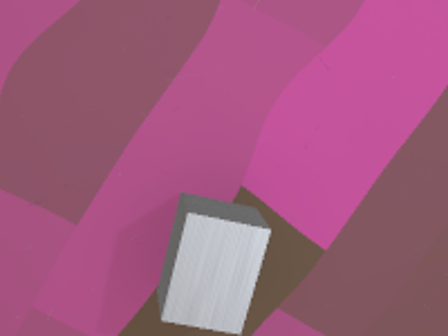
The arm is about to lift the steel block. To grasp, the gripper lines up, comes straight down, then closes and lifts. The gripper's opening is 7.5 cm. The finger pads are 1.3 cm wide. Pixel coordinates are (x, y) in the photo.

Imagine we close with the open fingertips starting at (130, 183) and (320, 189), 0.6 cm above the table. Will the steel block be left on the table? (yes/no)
yes
